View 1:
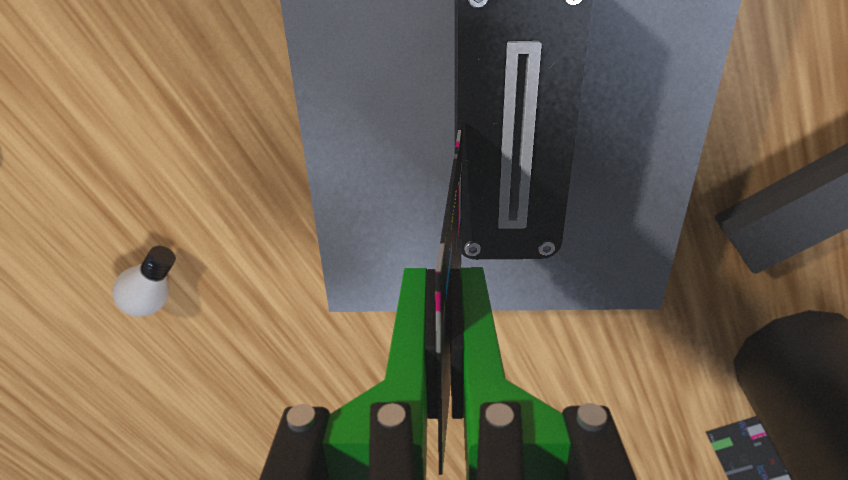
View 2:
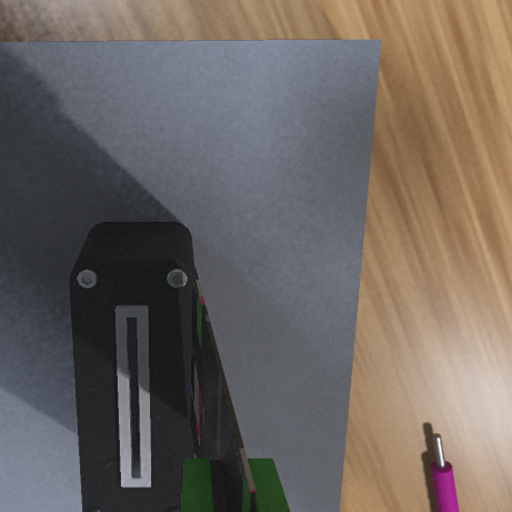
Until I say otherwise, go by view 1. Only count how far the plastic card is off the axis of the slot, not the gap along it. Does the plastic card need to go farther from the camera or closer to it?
Closer to the camera, by 15 mm.
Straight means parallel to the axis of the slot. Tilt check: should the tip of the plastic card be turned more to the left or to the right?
left
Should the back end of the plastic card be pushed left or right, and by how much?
Right, 4°
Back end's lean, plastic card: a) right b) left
b
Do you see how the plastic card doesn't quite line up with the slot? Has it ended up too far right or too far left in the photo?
It's ended up too far left.
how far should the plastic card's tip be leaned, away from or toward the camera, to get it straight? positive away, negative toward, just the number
-5°
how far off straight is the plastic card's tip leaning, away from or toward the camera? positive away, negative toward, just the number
+5°
